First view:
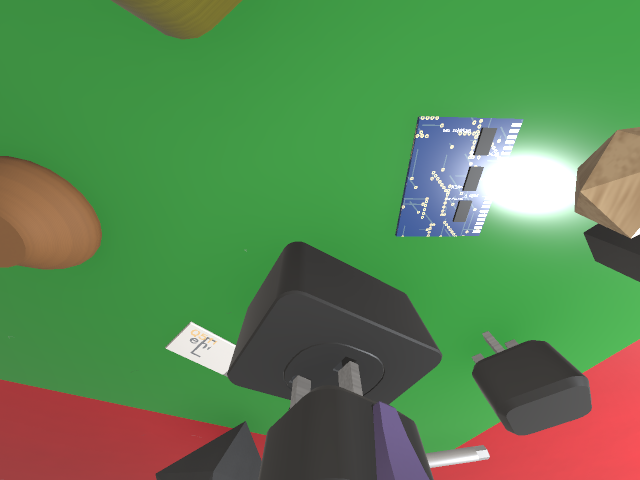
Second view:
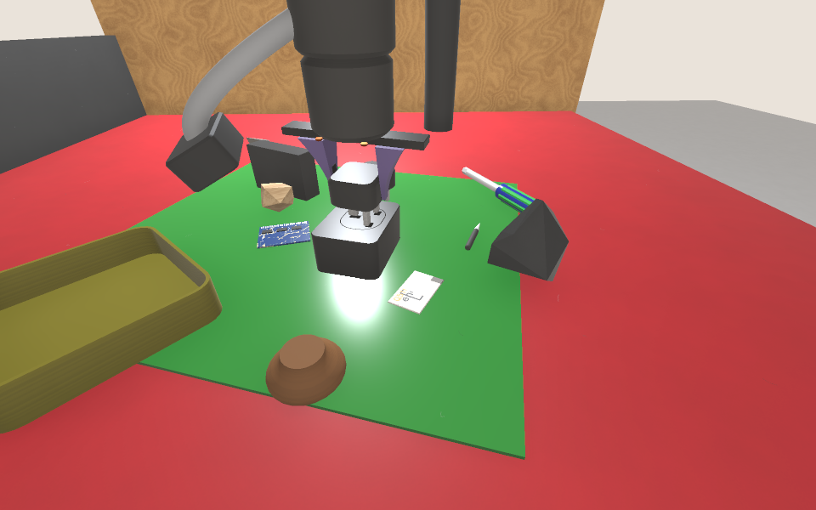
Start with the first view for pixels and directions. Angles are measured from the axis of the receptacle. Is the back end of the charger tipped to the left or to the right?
left
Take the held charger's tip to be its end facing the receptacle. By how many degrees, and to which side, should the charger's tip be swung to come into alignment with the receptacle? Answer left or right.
3.6 degrees, left
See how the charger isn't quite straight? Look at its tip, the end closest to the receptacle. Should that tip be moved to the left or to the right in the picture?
Left
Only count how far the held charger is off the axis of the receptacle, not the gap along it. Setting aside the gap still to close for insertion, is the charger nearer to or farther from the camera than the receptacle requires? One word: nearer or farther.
nearer
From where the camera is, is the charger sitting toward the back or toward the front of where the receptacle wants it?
front
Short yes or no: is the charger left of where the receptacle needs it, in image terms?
No
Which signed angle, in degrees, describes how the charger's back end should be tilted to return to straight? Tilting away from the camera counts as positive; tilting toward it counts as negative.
+1.6°
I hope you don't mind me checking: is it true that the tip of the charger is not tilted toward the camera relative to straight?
Yes
